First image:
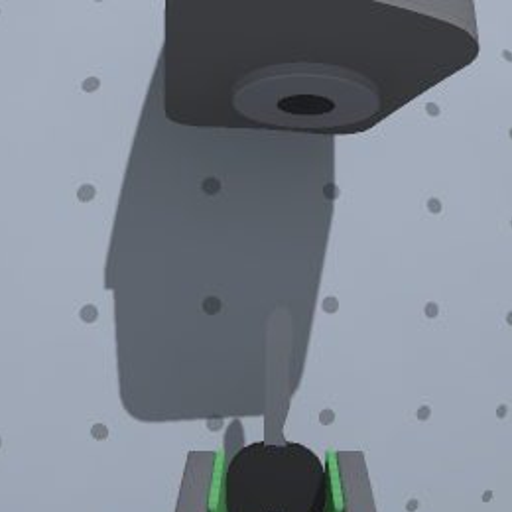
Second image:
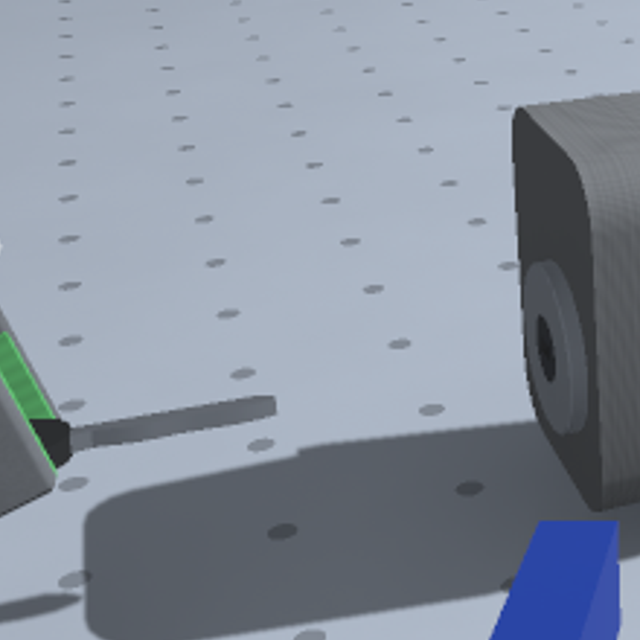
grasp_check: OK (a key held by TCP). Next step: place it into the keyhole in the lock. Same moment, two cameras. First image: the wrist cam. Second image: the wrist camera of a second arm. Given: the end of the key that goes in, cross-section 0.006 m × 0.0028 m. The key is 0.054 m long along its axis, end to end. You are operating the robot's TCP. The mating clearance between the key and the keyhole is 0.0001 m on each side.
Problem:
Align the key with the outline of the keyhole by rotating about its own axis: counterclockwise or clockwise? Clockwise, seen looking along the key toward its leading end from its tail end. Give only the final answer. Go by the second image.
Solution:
clockwise
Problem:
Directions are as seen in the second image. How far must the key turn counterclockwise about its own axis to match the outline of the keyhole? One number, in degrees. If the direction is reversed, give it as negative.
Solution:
-12
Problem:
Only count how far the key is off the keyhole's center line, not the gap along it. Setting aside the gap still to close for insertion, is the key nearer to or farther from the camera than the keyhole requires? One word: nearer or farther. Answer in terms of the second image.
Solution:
farther
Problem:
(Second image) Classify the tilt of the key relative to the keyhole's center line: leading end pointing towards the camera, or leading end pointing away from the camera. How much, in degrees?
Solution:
1 degree towards
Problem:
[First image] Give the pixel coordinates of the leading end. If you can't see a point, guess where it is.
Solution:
[281, 306]
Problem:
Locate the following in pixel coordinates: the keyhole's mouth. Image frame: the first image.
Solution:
[306, 105]
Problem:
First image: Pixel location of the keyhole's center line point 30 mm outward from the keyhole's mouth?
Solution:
[305, 237]
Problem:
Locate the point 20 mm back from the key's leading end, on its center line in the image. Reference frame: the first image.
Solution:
[278, 397]
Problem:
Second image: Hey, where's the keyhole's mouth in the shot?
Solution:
[545, 348]
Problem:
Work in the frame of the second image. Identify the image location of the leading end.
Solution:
[276, 405]
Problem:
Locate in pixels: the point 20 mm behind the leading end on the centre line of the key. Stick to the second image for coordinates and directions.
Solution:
[144, 428]
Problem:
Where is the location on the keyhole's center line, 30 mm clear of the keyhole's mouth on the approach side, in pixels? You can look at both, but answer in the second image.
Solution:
[369, 382]
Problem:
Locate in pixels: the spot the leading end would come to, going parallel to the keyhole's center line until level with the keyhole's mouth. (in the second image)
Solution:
[540, 353]
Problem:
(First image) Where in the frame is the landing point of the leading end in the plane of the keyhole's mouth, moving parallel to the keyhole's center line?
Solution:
[283, 107]
